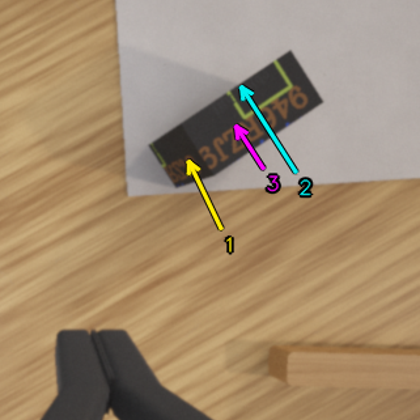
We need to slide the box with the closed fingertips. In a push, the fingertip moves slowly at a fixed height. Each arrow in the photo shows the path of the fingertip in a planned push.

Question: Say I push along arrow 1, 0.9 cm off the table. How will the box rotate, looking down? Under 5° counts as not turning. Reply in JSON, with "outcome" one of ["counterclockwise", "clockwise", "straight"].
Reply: {"outcome": "clockwise"}
